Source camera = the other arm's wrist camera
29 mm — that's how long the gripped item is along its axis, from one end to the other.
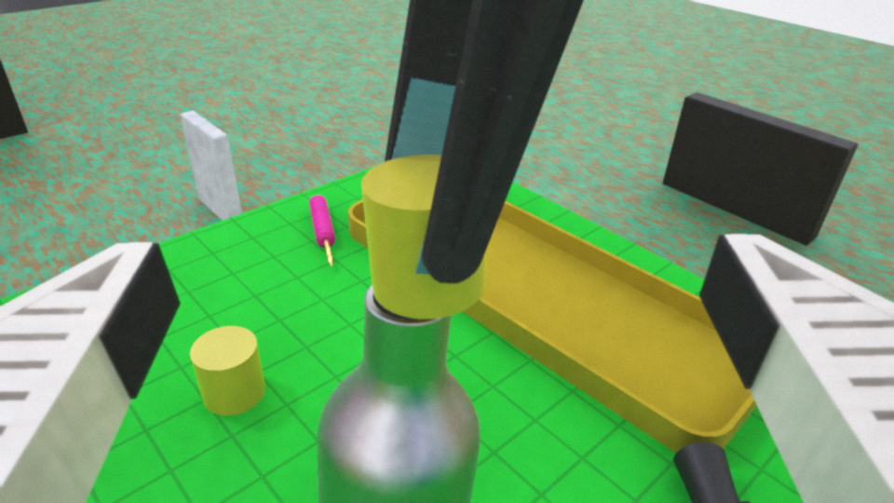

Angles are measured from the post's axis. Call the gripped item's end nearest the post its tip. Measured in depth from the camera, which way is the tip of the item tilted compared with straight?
Away from the camera

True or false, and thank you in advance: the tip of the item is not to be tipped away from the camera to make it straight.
True

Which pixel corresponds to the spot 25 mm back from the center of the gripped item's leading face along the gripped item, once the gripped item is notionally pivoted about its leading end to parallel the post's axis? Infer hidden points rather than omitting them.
(436, 195)

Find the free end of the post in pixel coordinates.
(409, 297)

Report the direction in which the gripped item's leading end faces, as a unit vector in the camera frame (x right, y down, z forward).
[0.02, 0.84, 0.54]

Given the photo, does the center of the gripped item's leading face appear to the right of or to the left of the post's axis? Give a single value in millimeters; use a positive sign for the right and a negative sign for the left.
4.8

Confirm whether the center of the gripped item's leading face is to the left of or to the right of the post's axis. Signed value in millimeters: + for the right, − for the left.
4.8

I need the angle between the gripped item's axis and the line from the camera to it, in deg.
54°

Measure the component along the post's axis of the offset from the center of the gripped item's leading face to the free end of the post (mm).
3.9 mm

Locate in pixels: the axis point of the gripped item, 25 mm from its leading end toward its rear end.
(424, 196)

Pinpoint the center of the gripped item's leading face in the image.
(428, 284)

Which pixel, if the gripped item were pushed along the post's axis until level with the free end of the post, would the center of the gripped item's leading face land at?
(427, 297)

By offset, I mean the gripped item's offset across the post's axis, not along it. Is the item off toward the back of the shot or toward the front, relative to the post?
Toward the back

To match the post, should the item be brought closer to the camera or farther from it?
Closer

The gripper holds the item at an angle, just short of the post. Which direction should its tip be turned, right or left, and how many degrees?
Left, 6 degrees

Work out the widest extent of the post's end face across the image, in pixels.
84 px

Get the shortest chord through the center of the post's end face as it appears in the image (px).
49 px

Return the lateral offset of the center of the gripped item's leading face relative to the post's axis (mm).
4.8 mm
